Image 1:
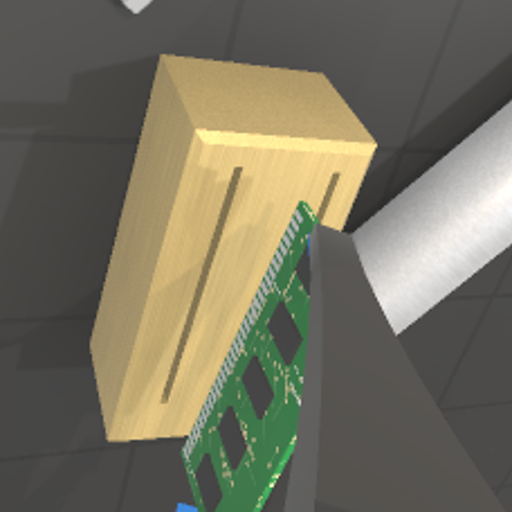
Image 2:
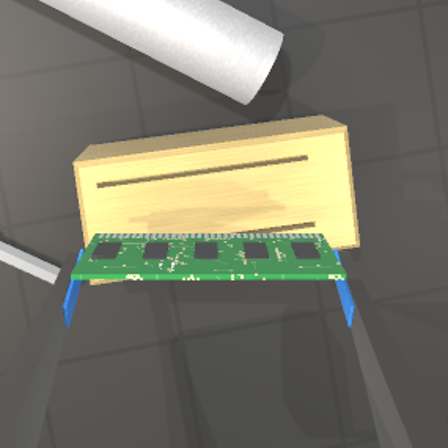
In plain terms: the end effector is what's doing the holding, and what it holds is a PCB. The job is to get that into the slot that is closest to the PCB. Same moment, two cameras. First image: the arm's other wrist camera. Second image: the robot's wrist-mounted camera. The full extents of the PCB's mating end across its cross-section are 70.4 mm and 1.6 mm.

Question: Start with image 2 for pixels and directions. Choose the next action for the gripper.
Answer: Tilt the PCB's back end 3° right, pivoting on its leading end. Twist it 7° counterclockwise, as seen from its back end. Shift the PCB 0.8 mm right and 5.7 mm farther from the camera. Then guide it straight in.
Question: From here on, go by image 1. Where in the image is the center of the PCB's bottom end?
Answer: [238, 335]
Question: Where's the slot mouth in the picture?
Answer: [197, 296]
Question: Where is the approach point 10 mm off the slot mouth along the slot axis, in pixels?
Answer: [209, 328]
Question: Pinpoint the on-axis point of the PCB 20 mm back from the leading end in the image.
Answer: [269, 407]
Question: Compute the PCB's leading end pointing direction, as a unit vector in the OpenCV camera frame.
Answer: [-0.31, -0.49, 0.81]
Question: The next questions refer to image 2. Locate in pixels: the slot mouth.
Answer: [211, 238]
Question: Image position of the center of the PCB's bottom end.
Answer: [208, 235]
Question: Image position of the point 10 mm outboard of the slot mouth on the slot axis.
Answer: [213, 249]
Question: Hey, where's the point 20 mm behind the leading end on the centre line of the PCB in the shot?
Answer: [208, 260]
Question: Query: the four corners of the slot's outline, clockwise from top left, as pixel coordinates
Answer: [108, 250], [311, 221], [312, 227], [109, 255]
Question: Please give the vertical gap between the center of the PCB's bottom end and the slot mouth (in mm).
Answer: 13.3
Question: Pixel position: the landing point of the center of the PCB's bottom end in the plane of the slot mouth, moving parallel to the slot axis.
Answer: [206, 222]
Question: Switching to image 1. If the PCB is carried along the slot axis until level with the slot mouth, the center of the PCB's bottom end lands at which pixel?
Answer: [221, 292]
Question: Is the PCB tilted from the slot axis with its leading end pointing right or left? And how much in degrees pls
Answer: 1° left
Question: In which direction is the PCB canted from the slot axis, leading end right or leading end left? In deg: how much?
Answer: 1° left
